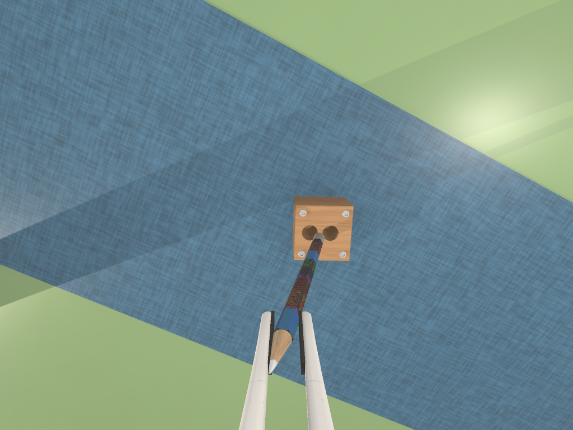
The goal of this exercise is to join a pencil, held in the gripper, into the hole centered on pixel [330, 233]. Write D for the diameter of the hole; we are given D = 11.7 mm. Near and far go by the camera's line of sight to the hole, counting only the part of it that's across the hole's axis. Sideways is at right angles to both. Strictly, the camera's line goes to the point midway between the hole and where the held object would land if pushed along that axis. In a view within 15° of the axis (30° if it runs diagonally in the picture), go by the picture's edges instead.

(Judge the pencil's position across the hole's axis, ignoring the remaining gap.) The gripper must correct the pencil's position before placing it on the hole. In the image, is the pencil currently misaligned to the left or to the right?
To the left
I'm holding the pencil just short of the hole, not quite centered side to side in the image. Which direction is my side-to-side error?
Leftward.
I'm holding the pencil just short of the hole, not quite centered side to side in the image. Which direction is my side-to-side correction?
Rightward.
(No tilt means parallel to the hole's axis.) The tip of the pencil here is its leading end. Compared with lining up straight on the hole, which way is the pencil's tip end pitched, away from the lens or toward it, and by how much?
Away from the lens, 7°
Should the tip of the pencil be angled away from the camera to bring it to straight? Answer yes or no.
no
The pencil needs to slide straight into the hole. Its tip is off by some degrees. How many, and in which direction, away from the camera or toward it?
7 degrees, away from the camera.
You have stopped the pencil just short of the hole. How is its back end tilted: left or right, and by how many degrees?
Left, 11°
